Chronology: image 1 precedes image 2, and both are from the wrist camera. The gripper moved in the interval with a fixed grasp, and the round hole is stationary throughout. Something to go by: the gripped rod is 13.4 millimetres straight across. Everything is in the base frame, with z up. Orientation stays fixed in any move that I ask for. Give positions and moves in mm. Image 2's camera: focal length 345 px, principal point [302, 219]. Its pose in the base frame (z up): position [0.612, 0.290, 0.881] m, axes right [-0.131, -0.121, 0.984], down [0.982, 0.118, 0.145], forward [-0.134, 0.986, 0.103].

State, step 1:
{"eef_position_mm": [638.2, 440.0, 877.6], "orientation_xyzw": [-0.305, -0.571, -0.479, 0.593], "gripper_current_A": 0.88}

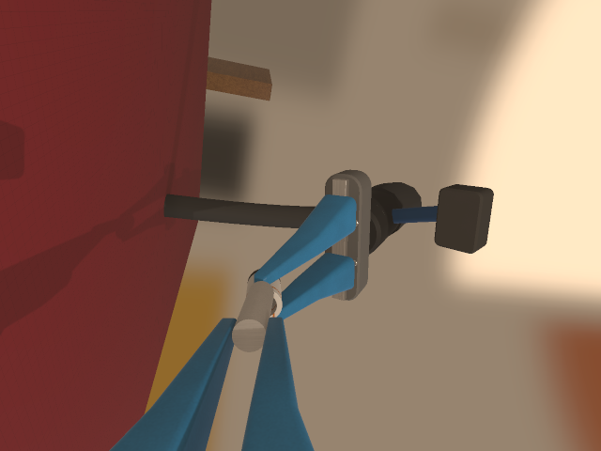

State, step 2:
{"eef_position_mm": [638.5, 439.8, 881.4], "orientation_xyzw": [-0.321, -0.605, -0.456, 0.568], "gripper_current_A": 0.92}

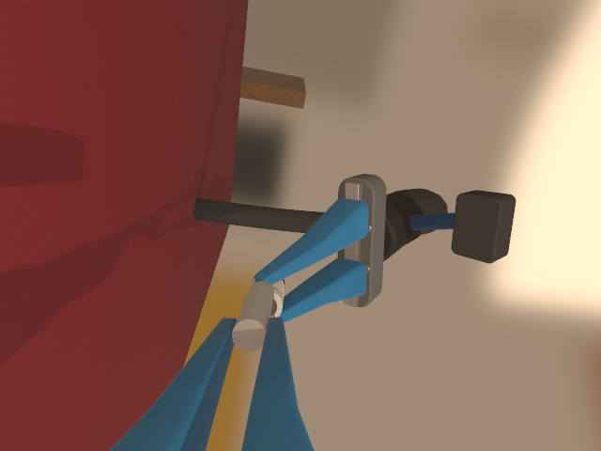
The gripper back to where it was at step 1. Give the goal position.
[638.2, 440.0, 877.6]
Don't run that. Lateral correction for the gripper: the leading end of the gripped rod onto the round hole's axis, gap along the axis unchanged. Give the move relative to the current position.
[7.7, 3.1, 2.3]
